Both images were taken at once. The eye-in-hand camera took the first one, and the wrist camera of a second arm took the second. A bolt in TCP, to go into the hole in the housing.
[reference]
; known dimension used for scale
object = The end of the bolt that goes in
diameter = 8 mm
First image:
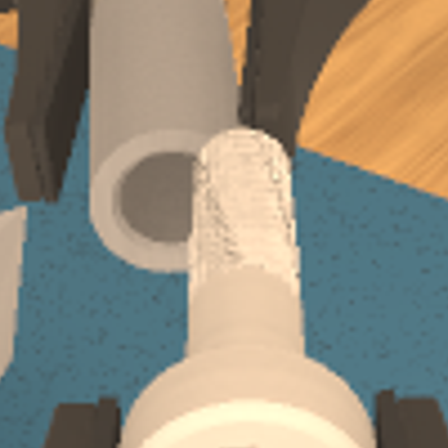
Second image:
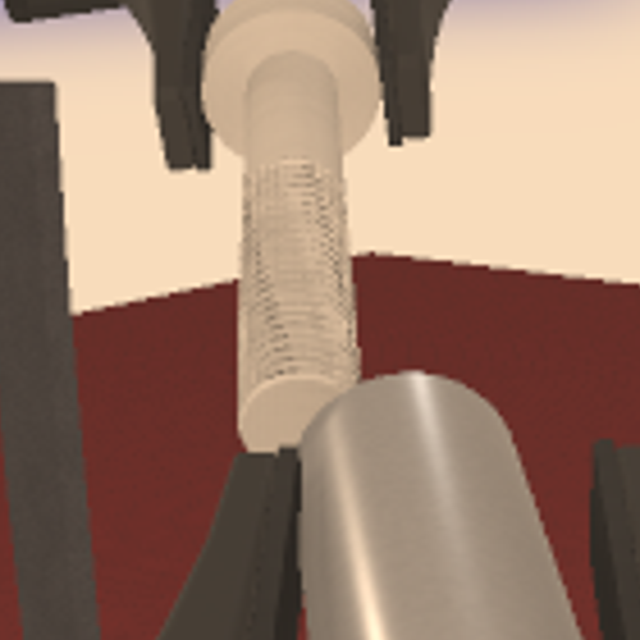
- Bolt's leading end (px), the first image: [242, 170]
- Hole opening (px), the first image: [172, 202]
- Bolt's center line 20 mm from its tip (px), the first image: [244, 271]
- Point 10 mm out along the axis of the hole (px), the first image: [177, 267]
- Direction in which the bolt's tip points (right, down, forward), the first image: [-0.01, -0.46, 0.89]
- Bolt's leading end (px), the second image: [300, 425]
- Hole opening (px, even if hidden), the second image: [404, 475]
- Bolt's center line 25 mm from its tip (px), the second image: [294, 220]
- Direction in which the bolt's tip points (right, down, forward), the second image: [0.08, 0.58, -0.81]
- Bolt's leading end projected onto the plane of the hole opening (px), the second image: [302, 438]
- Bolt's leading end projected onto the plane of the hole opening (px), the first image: [240, 161]
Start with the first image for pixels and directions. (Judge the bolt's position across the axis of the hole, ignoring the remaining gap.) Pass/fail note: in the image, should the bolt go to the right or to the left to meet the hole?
To the left
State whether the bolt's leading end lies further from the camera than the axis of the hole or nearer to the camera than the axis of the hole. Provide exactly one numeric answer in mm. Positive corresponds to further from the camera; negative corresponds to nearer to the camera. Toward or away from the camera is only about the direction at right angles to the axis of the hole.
-3.3
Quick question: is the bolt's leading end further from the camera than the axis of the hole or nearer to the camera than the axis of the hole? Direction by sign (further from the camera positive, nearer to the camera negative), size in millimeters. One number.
-3.3
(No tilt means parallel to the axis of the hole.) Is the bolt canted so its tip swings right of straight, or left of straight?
Right
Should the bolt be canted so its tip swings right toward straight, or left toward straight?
Left
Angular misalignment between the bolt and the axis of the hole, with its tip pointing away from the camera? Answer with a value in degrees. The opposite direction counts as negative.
9
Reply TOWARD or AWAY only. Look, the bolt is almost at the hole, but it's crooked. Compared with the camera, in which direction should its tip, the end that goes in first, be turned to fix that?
TOWARD
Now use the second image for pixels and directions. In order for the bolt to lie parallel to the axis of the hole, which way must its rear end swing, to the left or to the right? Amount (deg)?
4° left
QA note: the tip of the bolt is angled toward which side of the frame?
Left
